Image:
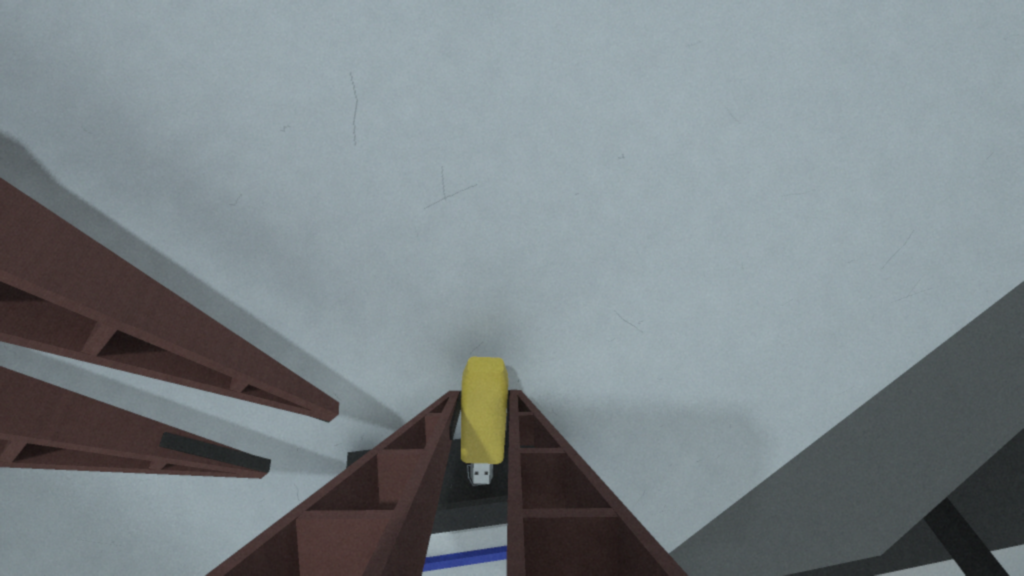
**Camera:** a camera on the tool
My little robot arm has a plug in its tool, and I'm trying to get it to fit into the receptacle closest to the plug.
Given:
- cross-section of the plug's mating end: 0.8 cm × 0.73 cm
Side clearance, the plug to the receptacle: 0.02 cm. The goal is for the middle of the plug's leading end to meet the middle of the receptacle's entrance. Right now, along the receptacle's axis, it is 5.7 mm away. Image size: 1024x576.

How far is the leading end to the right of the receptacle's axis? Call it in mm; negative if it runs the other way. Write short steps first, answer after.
Leading end at (481, 475), receptacle at (480, 474)
Gap along the axis ≈ 5.7 mm
Pushed straight in, it lands at (481, 483)
Its miss has a component of 1.2 px to the right
Scale that way ≈ 2.64 px/mm
Offset = 1.2 / 2.64 = 0.5 mm
Final answer: 0.5

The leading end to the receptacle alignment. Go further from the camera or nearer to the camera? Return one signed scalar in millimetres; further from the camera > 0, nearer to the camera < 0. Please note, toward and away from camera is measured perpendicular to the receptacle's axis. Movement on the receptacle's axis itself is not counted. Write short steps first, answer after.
Leading end at (481, 475), receptacle at (480, 474)
Gap along the axis ≈ 5.7 mm
Pushed straight in, it lands at (481, 483)
Its miss has a component of 9.1 px nearer to the camera
Scale that way ≈ 2.51 px/mm
Offset = 9.1 / 2.51 = 3.6 mm
Final answer: 3.6

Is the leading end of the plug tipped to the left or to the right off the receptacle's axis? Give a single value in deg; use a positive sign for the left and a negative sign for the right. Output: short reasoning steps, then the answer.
Leading end at (481, 475)
50 mm back along its center line: (485, 368)
If it were straight, that would be at (478, 395)
The difference has a component of 7.8 px to the right
At about 3.23 px/mm, that's 7.8 / 3.23 = 2.4 mm
Its tail end leans asin(2.4 / 50) = 3° that way, so its leading end points to the left
Final answer: 3

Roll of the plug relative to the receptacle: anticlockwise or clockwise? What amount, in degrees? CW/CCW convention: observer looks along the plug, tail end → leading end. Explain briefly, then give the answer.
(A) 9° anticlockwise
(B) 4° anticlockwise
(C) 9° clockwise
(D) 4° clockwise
Across its leading end, its midline runs from (470, 475) to (492, 476)
Matched to the receptacle, that would run from (470, 476) to (492, 474)
So it's rolled about 9° clockwise
Final answer: C

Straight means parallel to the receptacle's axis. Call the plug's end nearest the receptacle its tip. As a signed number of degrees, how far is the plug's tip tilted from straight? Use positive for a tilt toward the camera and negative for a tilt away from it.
+13°

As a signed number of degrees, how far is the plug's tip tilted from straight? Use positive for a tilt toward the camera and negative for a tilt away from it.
+13°

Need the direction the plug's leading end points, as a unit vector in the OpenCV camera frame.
[-0.05, 0.86, 0.50]

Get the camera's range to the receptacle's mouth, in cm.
20.4 cm

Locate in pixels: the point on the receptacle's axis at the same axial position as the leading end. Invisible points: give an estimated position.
(479, 466)
